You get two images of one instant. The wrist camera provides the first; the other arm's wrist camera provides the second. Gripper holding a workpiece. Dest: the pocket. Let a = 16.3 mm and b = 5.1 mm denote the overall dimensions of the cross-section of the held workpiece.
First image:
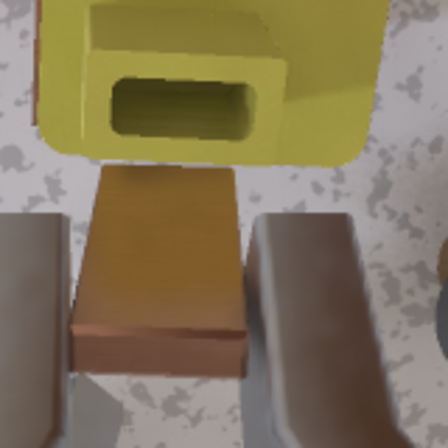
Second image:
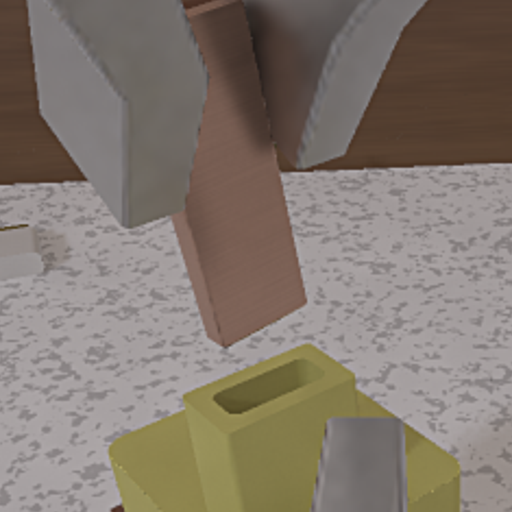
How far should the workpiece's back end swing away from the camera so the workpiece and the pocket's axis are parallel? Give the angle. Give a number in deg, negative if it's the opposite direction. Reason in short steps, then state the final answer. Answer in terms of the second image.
Tip at (259, 322)
30 mm back along its center line: (210, 132)
If it were straight, that would be at (229, 128)
The difference has a component of 1.6 px toward the camera
At about 2.51 px/mm, that's 1.6 / 2.51 = 0.6 mm
Its back end leans asin(0.6 / 30) = 1° that way, so its tip points away from the camera
=> 1
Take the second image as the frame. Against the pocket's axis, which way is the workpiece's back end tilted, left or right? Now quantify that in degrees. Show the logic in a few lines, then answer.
Tip at (259, 322)
30 mm back along its center line: (210, 132)
If it were straight, that would be at (229, 128)
The difference has a component of 20.0 px left
At about 7.5 px/mm, that's 20.0 / 7.5 = 2.7 mm
Its back end leans asin(2.7 / 30) = 5° that way, so its tip points right
=> Left, 5°
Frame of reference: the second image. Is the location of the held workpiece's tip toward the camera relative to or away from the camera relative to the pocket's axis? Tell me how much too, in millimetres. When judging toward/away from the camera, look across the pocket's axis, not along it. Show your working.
The second image: tip at (259, 322), pocket at (269, 385)
The first image: tip at (167, 183), pocket at (183, 109)
Let g be the gap along the axis, d the offset away from the second image's camera, and s the offset to the right in the second image
s ≈ -0.2 mm
In the second image it looks 9.8 mm out along the axis: 0.84 g + 0.54 d = 9.8
In the first image it looks 8.2 mm out along the axis: 0.32 g - 0.65 d + 0.69 s = 8.2
Solving: g = 15.1 mm, d = -5.4 mm
=> Toward, 5.4 mm
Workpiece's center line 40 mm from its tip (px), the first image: (159, 327)
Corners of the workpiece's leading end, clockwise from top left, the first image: (106, 166), (229, 169), (227, 199), (106, 196)
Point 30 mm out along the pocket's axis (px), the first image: (204, 193)
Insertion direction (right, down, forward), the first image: [-0.01, -0.45, 0.89]
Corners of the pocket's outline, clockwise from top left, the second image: (208, 396), (303, 356), (329, 374), (233, 417)
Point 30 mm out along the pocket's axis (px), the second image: (245, 218)
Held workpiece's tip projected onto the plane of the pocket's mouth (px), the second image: (271, 403)
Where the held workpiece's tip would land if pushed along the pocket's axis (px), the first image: (159, 142)
